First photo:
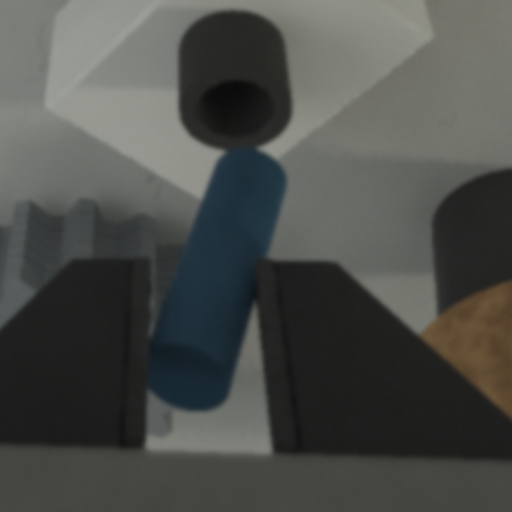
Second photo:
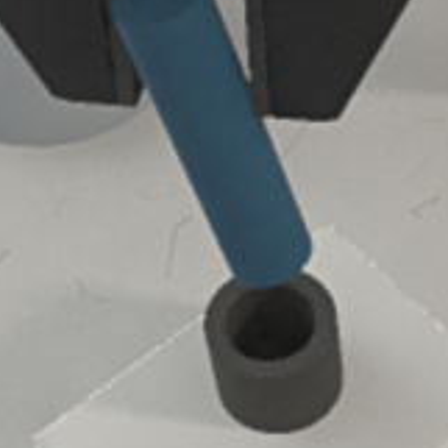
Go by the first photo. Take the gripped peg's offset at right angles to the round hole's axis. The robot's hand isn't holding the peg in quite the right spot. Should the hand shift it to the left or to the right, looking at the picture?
It should shift it to the left.
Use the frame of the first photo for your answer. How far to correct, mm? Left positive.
1 mm
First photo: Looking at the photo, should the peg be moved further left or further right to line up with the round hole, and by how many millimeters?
Further left, 1 mm
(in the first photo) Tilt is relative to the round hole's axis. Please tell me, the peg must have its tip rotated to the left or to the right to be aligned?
To the left.
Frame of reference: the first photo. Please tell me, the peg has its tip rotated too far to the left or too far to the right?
Too far to the right.
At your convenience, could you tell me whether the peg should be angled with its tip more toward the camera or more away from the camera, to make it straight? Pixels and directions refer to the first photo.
Toward
